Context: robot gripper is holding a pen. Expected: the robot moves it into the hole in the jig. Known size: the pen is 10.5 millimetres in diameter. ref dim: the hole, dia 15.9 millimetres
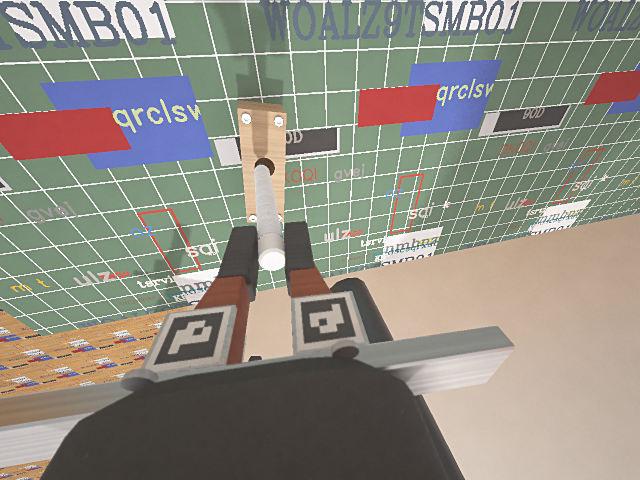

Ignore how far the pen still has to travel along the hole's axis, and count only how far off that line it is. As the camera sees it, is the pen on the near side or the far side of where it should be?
the near side
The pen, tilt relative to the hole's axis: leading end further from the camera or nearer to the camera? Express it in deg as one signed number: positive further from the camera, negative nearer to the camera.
+3
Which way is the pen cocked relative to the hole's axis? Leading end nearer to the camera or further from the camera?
Further
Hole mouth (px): [264, 167]
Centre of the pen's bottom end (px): [260, 163]
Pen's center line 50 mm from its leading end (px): [263, 187]
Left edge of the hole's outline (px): [254, 168]
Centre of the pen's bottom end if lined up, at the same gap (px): [264, 167]
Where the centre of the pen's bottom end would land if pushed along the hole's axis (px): [260, 163]
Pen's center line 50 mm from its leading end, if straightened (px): [264, 190]
